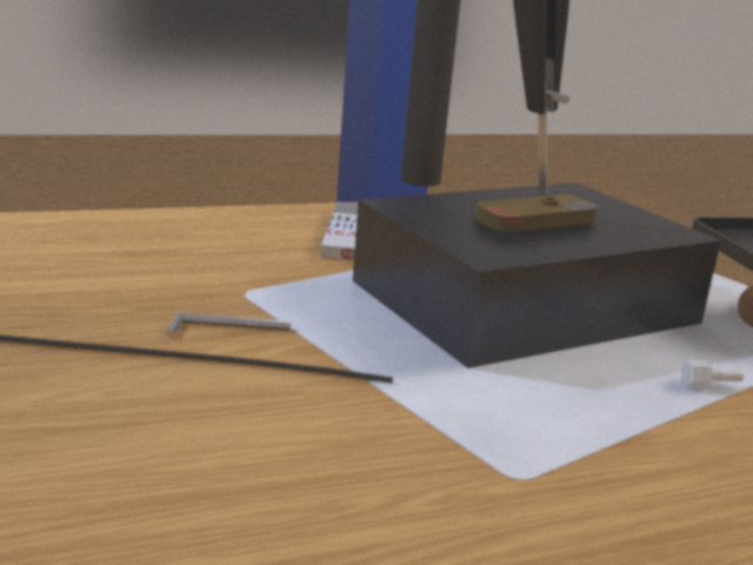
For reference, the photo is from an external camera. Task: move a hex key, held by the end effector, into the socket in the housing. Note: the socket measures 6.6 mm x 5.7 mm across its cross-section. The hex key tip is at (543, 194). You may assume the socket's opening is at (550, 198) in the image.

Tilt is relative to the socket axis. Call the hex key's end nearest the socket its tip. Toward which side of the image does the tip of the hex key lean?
Right

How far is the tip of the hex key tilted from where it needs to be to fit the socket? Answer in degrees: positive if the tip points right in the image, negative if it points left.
+8°
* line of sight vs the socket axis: 75°
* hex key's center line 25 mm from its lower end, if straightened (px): (548, 157)

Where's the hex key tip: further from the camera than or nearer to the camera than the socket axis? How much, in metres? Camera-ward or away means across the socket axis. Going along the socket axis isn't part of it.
Unclear from this view: probably between 0.0010 m nearer and 0.0120 m further. I'd look again from closer, or from another side.
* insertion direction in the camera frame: [-0.08, 0.93, 0.37]

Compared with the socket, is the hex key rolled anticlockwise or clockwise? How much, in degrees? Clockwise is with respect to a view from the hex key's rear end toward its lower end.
Can't tell exactly from this view: somewhere between 22° clockwise and 41° anticlockwise. I'd look again from closer, or from another side.
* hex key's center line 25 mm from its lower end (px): (542, 158)

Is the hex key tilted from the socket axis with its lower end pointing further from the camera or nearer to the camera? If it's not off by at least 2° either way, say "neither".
further

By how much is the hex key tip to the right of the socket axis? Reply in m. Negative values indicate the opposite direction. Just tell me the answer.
-0.0056

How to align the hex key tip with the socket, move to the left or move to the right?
right
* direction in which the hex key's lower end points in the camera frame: [0.09, 0.90, 0.44]
